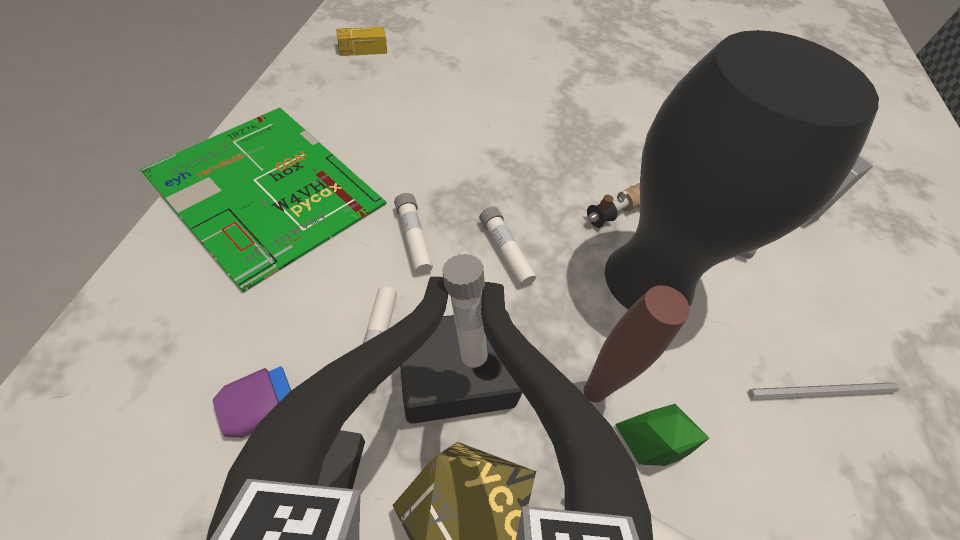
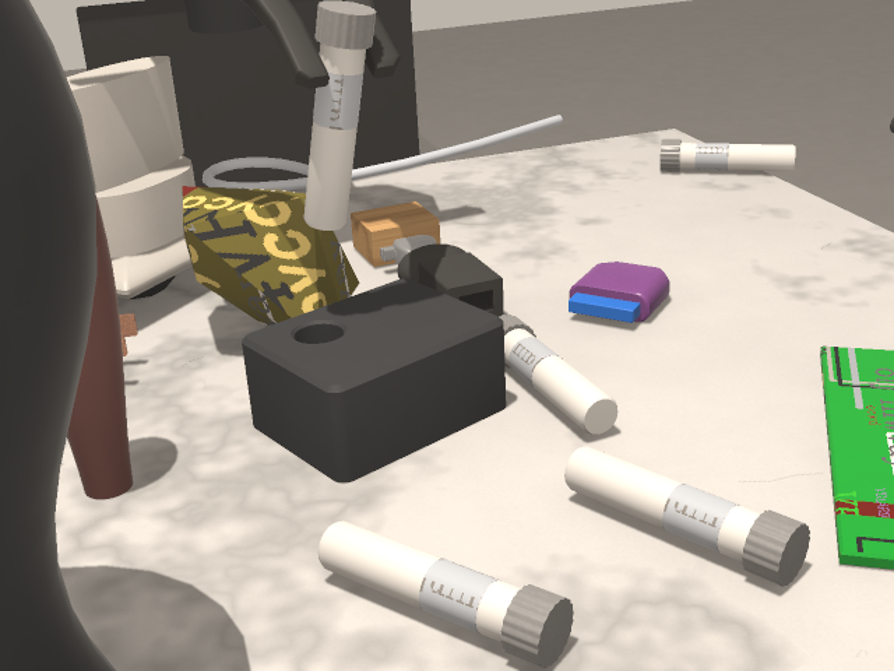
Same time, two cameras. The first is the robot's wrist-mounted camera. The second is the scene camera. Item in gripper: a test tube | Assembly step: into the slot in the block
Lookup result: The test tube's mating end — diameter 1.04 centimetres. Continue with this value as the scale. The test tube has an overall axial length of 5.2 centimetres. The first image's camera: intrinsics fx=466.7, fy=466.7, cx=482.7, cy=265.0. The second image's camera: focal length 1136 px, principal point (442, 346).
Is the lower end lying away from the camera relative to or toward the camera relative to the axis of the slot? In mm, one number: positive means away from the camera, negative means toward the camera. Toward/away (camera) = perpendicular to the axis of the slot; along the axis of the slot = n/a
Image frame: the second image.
9
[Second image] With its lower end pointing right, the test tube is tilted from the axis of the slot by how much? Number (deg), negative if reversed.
-11
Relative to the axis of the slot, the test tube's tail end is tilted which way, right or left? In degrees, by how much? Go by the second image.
Right, 11 deg
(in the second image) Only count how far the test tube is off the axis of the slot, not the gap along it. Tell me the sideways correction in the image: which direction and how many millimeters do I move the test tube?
Left, 4 mm
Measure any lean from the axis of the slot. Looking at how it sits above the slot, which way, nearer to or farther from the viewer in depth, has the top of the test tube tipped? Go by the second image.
Toward the viewer
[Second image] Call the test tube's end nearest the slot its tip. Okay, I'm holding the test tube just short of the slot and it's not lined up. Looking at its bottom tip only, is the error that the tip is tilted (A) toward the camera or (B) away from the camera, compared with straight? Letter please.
B
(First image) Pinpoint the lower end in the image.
(474, 356)
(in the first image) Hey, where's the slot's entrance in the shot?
(486, 366)
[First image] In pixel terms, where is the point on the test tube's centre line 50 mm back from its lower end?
(463, 273)
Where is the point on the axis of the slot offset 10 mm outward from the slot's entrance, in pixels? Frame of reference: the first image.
(489, 357)
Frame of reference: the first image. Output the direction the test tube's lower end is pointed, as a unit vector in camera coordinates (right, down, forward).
[0.06, 0.67, 0.74]
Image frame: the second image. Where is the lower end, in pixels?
(324, 222)
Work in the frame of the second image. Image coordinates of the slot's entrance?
(318, 331)
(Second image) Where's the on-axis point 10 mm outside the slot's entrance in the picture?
(314, 294)
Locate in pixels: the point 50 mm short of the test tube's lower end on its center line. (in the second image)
(346, 16)
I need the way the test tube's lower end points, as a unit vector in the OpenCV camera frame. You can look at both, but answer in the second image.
[-0.14, 0.87, 0.47]
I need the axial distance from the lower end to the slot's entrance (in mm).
25 mm
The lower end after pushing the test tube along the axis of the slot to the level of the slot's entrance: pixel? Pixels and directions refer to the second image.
(334, 315)
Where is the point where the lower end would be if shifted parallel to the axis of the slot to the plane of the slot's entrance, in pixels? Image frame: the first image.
(470, 379)
